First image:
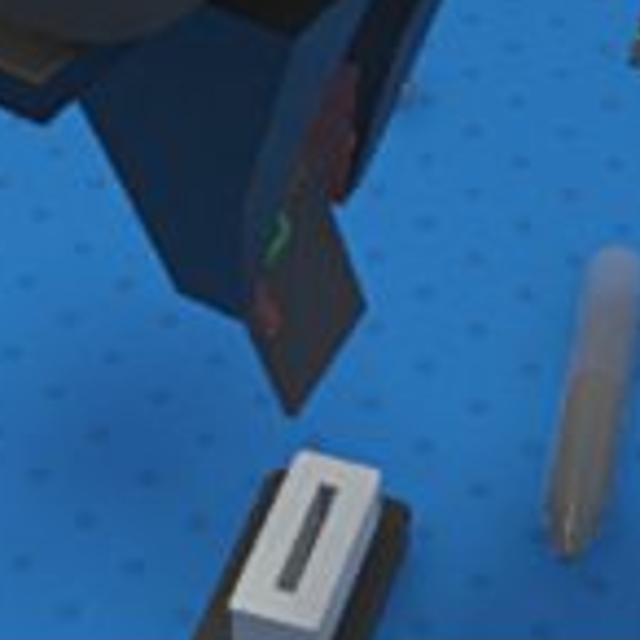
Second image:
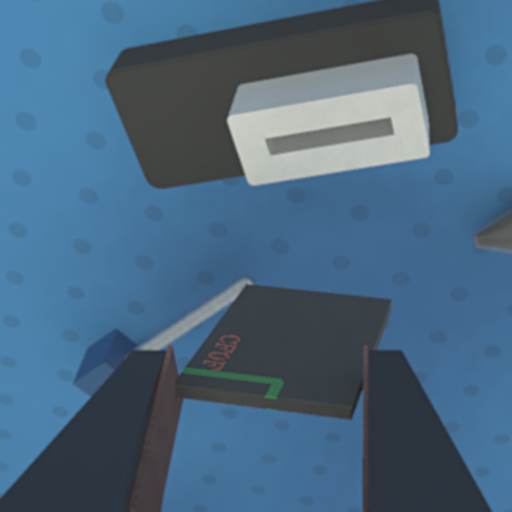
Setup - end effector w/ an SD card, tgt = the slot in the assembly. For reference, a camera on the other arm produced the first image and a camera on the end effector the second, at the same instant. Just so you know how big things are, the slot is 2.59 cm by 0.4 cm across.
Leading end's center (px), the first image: [327, 362]
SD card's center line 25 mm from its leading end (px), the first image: [282, 251]
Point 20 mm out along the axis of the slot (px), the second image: [322, 190]
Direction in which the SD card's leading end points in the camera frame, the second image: [0.18, -0.42, 0.89]
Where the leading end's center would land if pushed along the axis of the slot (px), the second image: [335, 150]
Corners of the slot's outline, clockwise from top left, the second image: [264, 138], [391, 117], [394, 134], [269, 155]
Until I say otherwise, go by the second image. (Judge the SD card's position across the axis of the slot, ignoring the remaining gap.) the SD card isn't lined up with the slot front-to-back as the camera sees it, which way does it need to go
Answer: forward, toward the camera
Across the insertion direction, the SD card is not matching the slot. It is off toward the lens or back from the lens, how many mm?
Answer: Back from the lens, 3.0 mm.
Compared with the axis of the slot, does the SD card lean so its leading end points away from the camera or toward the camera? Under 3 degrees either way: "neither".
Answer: Away
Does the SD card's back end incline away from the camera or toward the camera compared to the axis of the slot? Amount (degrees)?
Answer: Toward, 12 degrees
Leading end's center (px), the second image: [318, 296]
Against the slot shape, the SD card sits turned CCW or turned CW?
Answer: CW
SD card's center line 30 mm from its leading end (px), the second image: [265, 394]
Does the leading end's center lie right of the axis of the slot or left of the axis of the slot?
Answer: Right
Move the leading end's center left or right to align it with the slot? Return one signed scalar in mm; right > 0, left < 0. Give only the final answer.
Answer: -1.7
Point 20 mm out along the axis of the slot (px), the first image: [307, 467]
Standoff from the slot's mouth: 46.9 mm
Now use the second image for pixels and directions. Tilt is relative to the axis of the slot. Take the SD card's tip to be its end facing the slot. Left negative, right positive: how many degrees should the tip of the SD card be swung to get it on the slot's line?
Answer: -10°
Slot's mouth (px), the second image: [329, 136]
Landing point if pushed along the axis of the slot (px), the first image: [326, 539]
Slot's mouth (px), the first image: [307, 536]
